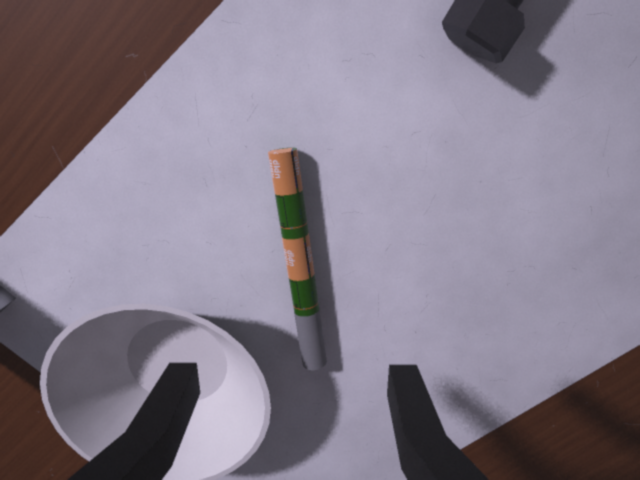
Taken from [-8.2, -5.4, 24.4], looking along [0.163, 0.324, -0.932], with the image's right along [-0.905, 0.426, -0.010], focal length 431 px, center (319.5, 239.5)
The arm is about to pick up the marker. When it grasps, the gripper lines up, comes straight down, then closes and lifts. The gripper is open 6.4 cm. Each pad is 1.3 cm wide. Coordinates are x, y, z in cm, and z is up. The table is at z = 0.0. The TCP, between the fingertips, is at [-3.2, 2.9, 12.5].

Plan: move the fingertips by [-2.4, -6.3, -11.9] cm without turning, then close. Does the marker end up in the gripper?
No.
